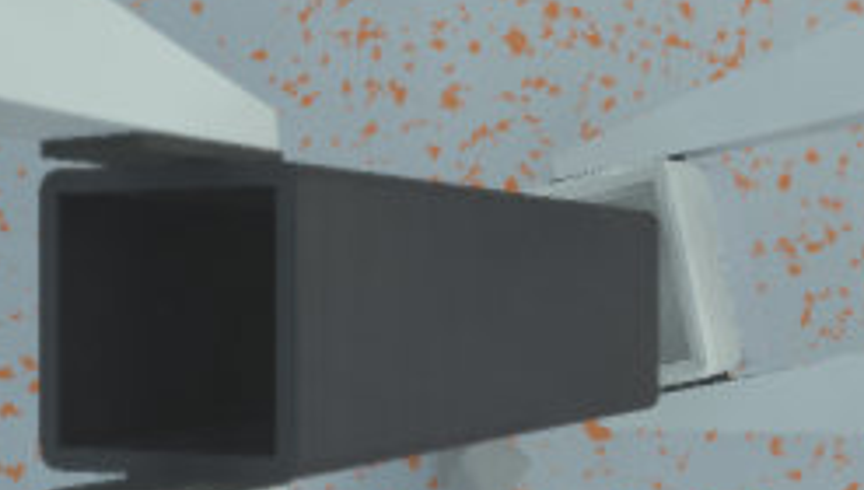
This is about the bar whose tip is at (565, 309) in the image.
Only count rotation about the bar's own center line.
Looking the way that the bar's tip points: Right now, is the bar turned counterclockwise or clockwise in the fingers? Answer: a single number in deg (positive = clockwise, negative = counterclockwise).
2

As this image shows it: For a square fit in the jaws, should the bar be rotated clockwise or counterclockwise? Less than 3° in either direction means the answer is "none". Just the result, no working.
none

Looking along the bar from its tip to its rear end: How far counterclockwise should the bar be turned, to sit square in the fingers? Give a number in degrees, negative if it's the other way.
-2
